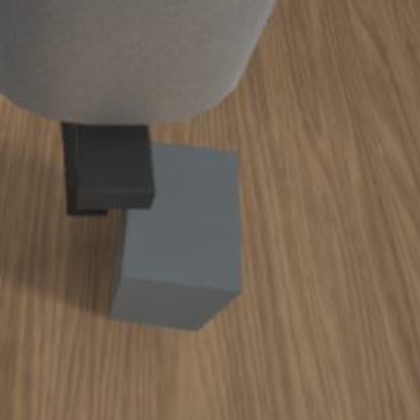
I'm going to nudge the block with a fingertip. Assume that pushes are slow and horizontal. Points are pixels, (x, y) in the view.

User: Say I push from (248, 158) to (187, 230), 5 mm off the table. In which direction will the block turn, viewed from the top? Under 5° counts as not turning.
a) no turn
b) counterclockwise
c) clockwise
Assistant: a
